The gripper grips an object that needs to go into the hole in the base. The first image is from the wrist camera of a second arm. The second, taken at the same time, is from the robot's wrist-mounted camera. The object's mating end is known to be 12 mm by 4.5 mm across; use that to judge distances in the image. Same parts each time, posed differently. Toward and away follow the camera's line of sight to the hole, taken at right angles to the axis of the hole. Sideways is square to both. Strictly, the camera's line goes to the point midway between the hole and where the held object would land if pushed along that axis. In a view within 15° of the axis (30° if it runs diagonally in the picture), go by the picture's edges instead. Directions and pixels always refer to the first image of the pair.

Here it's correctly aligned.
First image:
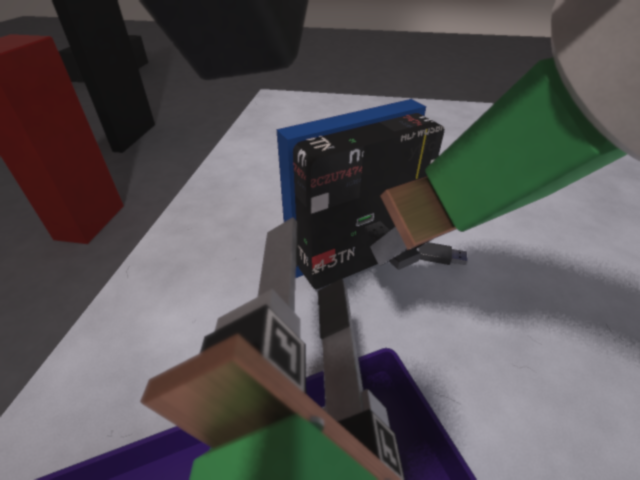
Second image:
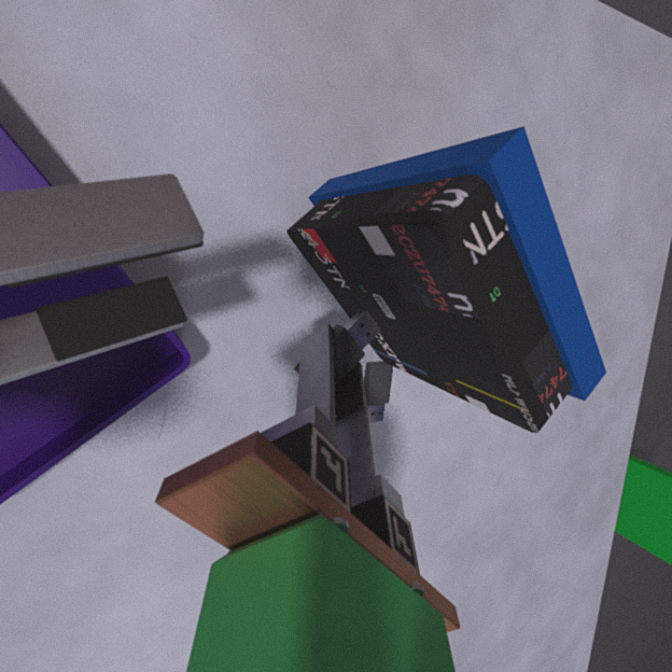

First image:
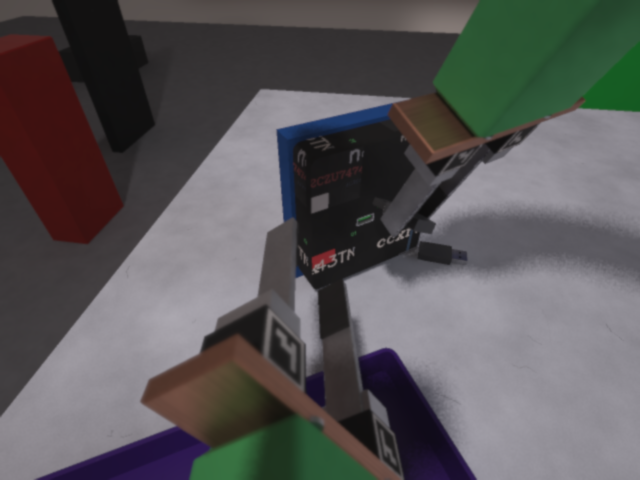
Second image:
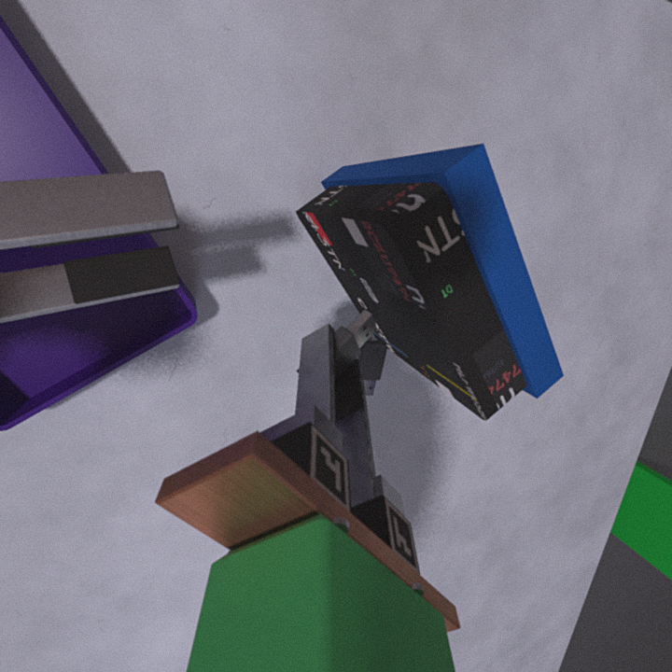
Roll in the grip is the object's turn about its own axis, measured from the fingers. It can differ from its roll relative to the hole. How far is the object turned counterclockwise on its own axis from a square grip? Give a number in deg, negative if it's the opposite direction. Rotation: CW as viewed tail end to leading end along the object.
-28.4
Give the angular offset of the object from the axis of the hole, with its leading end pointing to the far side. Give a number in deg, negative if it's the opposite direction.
4.9
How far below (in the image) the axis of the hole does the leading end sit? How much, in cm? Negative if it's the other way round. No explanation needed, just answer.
-1.44
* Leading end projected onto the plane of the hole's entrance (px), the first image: (369, 193)
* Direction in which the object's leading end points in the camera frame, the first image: [-0.53, -0.43, 0.73]

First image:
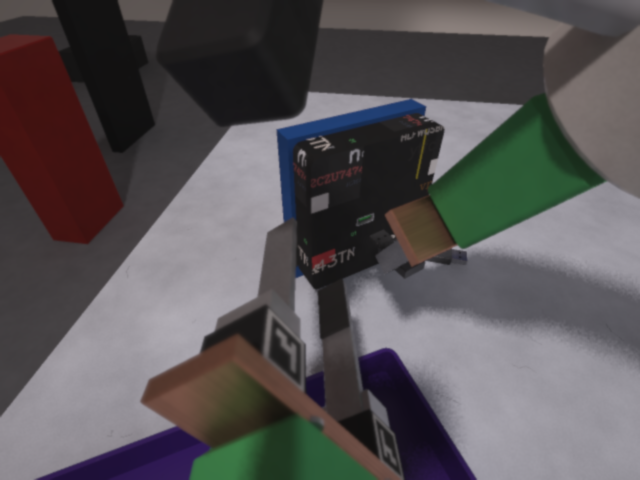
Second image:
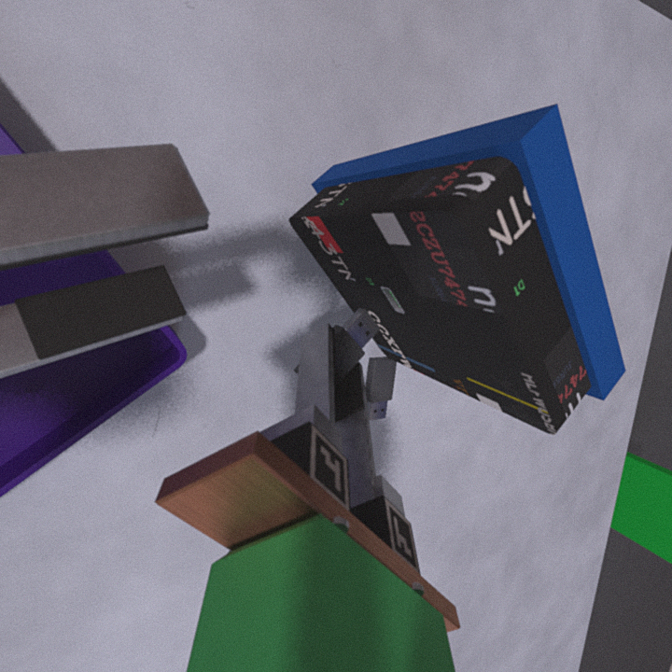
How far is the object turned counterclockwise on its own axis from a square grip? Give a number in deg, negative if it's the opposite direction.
0.0
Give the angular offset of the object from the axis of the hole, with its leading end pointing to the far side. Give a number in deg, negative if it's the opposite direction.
-3.0
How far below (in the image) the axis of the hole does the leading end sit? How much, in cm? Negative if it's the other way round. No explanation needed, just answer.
0.23
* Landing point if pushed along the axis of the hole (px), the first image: (368, 227)
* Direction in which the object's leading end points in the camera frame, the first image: [-0.53, -0.58, 0.62]

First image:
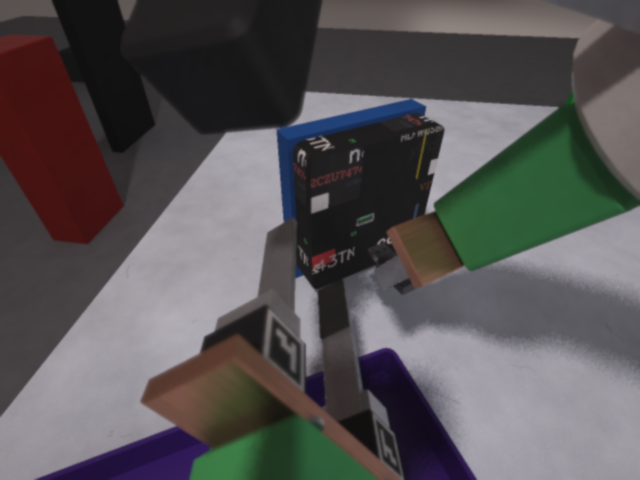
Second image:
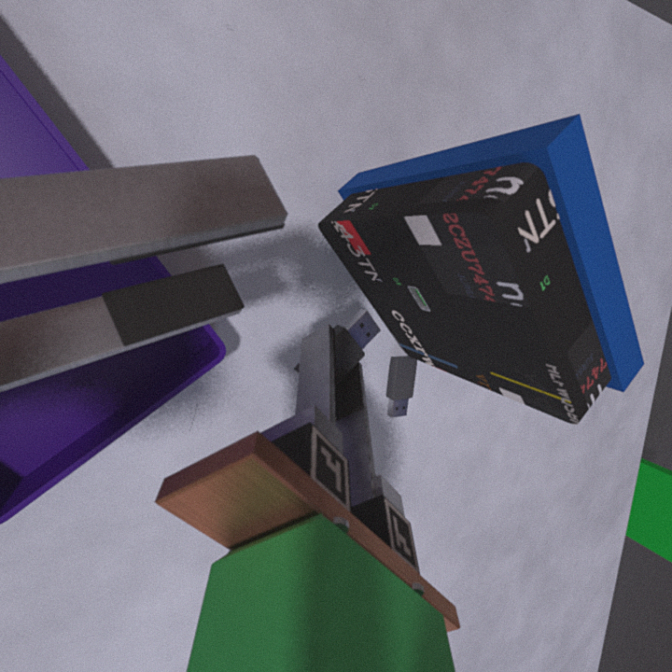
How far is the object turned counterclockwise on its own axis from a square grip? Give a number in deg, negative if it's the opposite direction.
-1.1
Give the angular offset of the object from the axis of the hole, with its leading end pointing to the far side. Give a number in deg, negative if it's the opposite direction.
0.0
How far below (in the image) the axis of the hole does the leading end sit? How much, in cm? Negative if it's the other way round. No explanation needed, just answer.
0.84
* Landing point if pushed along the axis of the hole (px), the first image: (357, 229)
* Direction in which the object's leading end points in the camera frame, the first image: [-0.49, -0.58, 0.66]

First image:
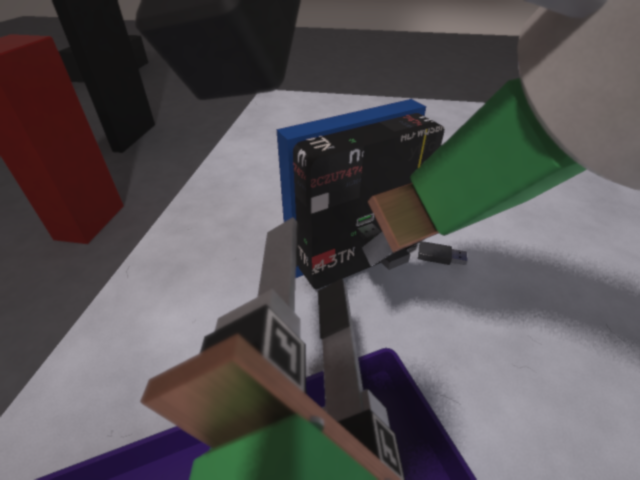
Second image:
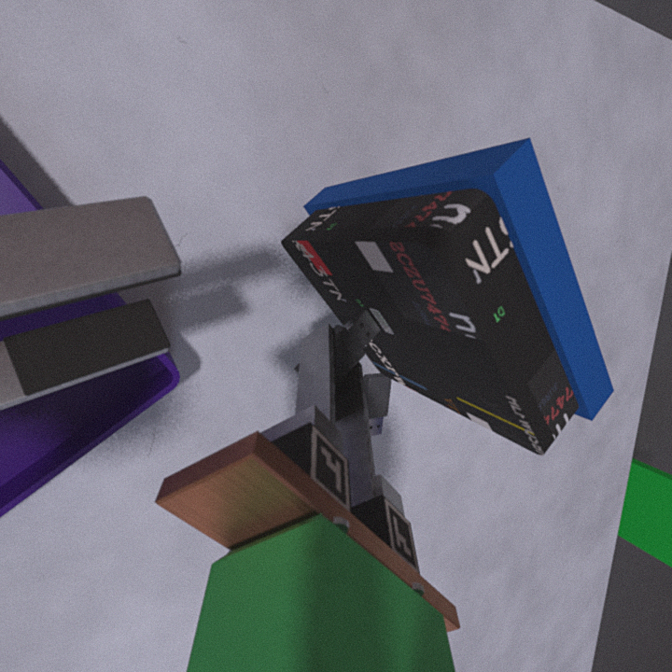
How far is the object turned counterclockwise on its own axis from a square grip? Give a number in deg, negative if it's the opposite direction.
-1.2
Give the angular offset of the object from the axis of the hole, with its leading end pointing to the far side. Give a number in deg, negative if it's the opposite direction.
0.3
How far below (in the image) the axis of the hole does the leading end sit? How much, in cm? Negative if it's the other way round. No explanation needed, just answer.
0.44
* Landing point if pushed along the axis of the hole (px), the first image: (363, 227)
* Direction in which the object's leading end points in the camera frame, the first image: [-0.49, -0.57, 0.66]

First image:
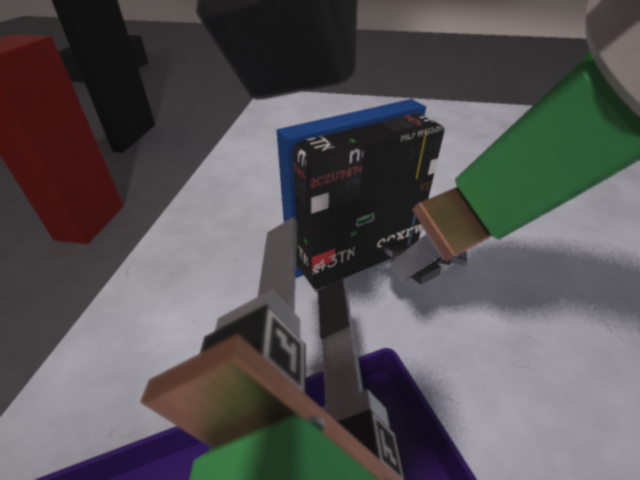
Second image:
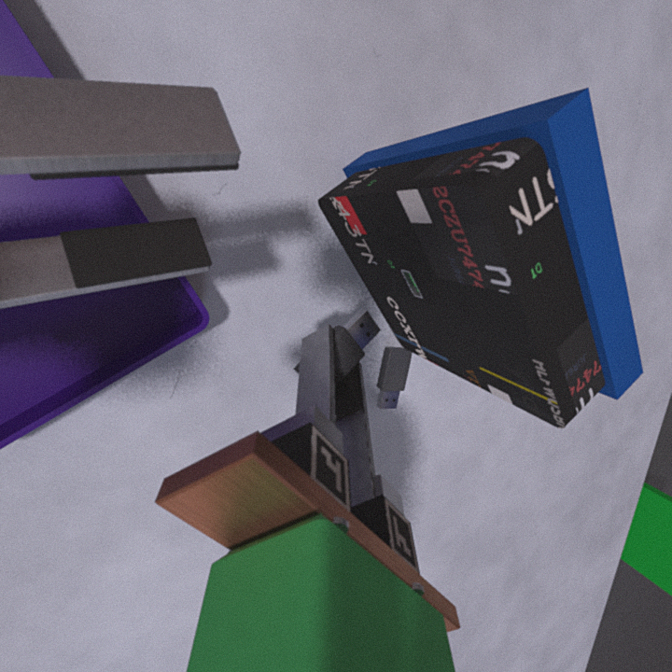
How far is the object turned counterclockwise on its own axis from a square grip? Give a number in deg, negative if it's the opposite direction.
0.0
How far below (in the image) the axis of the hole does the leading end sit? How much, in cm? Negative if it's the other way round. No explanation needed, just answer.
0.08
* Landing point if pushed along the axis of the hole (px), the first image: (370, 226)
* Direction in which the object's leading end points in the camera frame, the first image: [-0.54, -0.50, 0.68]
